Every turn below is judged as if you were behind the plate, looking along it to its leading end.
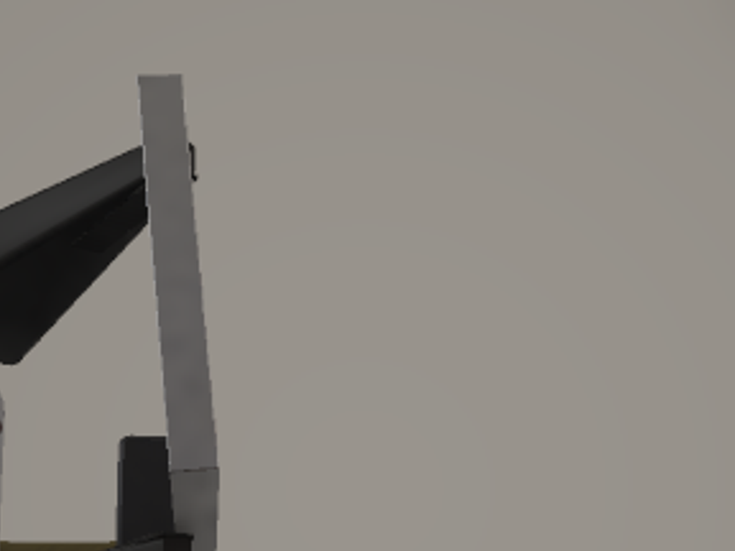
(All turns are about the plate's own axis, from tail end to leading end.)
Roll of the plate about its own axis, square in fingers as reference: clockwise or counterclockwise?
clockwise
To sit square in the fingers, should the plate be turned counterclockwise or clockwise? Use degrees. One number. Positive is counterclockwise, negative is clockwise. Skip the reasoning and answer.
5.4
